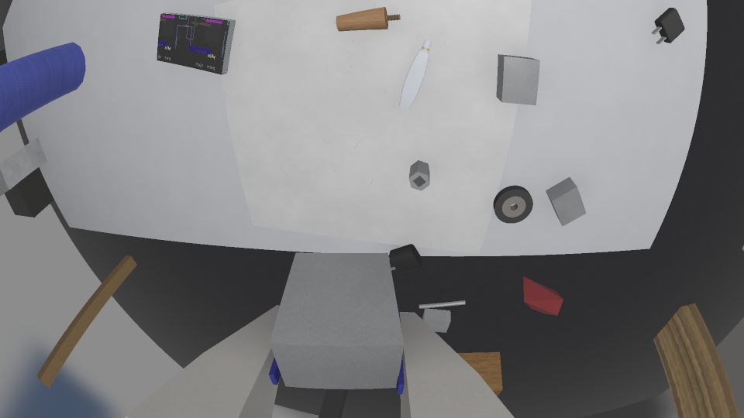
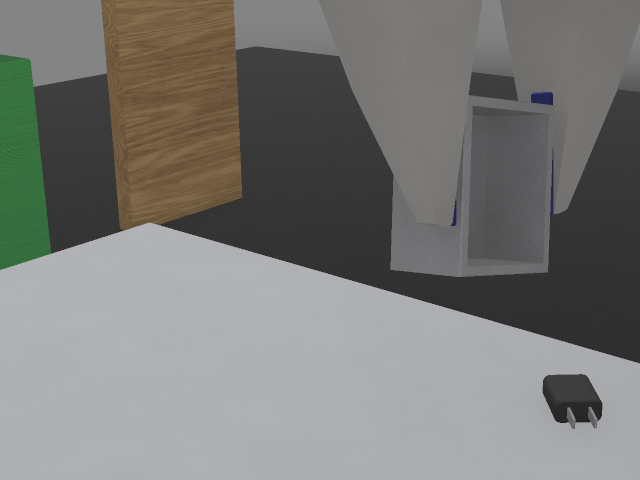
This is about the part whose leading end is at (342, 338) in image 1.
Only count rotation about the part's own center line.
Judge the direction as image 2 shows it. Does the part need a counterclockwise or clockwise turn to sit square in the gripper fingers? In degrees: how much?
4° counterclockwise
